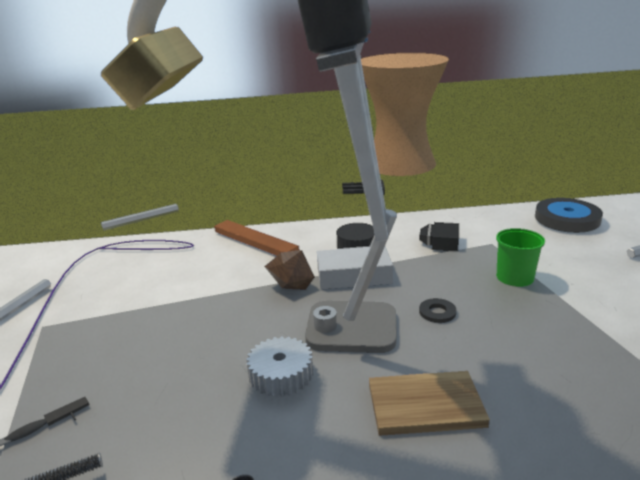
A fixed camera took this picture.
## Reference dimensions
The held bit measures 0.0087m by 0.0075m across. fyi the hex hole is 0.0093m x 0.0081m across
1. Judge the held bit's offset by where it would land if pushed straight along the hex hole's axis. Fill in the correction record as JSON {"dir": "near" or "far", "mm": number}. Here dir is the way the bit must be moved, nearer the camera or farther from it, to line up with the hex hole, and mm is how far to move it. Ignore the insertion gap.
{"dir": "far", "mm": 19.5}
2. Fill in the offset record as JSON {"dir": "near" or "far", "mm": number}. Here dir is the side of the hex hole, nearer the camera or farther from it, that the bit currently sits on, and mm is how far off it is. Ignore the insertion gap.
{"dir": "near", "mm": 19.5}
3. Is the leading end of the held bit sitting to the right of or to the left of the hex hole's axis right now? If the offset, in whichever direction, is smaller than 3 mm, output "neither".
right
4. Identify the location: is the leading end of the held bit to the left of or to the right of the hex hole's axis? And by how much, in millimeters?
right, 15.8 mm
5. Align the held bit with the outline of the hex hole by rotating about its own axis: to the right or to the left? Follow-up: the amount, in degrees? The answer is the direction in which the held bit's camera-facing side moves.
Unclear from this view: probably between 19.0° left and 14.0° right. A closer look or another angle would help.
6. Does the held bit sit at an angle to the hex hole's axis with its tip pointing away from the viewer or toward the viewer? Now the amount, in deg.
away, 3.0°
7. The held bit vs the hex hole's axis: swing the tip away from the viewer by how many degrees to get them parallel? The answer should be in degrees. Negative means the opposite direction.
-3.0
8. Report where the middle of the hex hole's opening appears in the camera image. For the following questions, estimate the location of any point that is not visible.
[324, 312]
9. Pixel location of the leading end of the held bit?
[348, 317]
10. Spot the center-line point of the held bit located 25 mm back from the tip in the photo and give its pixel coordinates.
[361, 287]
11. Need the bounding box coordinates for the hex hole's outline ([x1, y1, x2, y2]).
[318, 308, 330, 316]
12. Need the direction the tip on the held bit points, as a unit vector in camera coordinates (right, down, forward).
[-0.28, 0.83, 0.49]
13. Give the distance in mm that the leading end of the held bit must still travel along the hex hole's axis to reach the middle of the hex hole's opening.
8.9 mm
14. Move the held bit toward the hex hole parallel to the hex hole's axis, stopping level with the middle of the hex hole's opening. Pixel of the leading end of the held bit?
[349, 328]
